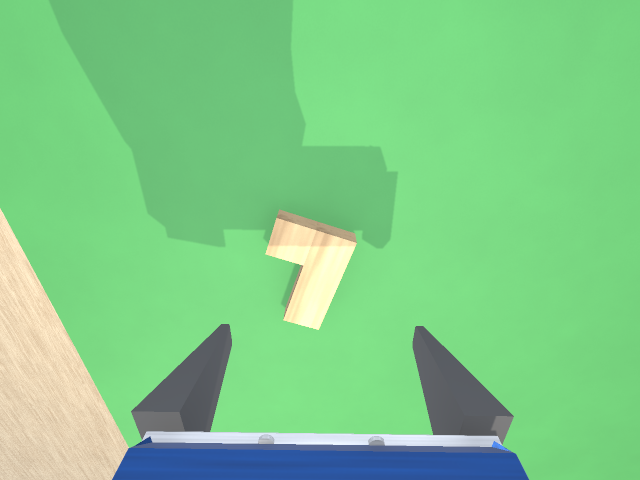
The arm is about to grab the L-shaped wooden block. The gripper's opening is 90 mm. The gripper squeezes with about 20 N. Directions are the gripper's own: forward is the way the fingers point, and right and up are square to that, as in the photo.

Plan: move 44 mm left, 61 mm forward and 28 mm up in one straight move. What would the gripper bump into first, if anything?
The L-shaped wooden block

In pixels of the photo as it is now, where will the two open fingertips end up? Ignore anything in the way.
(180, 229) and (324, 230)

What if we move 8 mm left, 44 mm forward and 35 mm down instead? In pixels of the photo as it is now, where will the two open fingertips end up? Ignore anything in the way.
(241, 327) and (377, 328)

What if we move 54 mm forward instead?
(252, 274) and (393, 275)

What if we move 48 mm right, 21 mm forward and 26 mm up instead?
(328, 266) and (505, 268)

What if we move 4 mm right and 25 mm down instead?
(243, 369) and (414, 371)

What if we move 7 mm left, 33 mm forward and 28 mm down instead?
(239, 329) and (384, 331)

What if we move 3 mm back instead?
(229, 337) and (415, 339)

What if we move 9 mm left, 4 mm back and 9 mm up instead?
(208, 324) and (399, 326)

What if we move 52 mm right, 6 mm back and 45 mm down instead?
(334, 407) and (502, 409)
